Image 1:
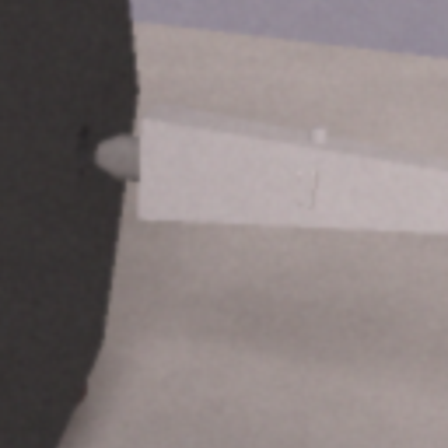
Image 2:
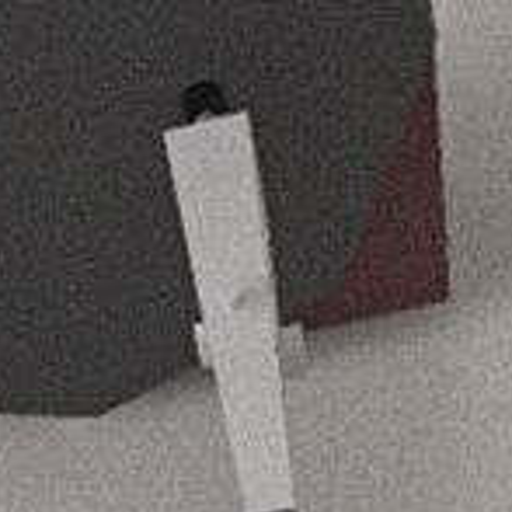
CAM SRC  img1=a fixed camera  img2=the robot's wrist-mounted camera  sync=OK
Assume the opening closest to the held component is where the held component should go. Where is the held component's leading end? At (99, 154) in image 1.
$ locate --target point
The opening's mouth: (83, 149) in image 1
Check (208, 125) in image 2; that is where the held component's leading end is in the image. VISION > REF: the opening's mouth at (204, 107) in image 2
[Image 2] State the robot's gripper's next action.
It's lined up and straight, so slide it straight in.
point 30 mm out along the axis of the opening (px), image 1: (388, 185)
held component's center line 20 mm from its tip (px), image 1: (301, 178)
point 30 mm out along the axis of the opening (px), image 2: (253, 408)
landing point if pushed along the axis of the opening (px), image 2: (205, 110)
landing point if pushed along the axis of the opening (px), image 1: (83, 152)
